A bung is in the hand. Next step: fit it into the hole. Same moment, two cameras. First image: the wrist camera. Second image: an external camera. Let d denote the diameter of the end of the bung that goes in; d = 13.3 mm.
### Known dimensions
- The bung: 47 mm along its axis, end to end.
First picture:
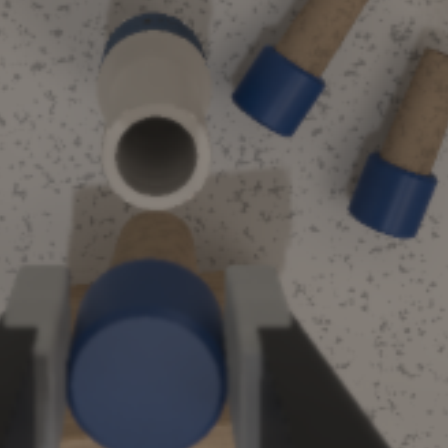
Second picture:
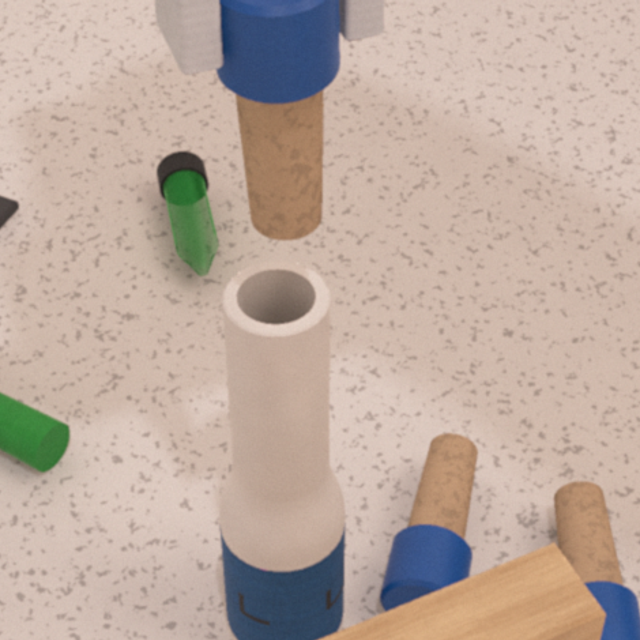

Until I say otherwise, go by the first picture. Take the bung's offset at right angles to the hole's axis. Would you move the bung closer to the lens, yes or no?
Yes
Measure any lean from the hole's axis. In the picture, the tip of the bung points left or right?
right
